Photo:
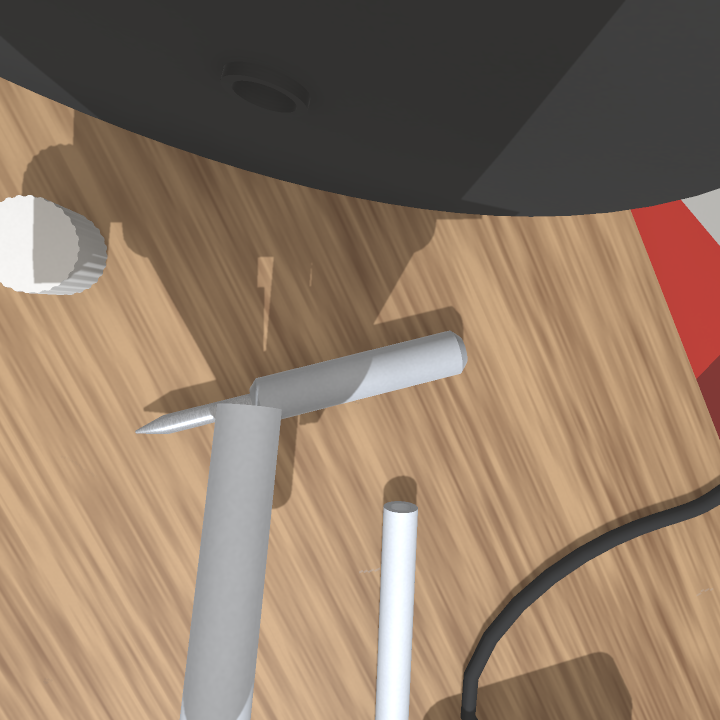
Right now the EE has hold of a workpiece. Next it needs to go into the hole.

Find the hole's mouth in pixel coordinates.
(264, 97)
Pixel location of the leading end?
(249, 407)
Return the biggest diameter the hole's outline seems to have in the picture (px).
69 px
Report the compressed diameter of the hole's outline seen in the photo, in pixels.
22 px
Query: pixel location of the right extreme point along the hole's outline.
(296, 108)
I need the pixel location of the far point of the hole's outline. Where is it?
(263, 108)
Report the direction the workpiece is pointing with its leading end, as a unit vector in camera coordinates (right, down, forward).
[0.08, -0.98, 0.16]
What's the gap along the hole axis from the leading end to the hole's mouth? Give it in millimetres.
42 mm
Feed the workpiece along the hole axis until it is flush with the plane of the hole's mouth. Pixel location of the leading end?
(326, 106)
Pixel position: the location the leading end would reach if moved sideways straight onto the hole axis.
(192, 388)
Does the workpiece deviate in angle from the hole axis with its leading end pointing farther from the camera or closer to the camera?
farther
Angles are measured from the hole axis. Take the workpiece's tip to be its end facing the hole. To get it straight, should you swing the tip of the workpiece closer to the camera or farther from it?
closer
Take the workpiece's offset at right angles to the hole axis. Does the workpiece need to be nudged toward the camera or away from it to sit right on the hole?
Away from it
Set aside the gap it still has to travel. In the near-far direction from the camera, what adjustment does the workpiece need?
Move it farther from the camera.
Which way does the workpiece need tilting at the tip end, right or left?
Right
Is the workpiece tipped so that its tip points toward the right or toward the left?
Its tip points toward the left.
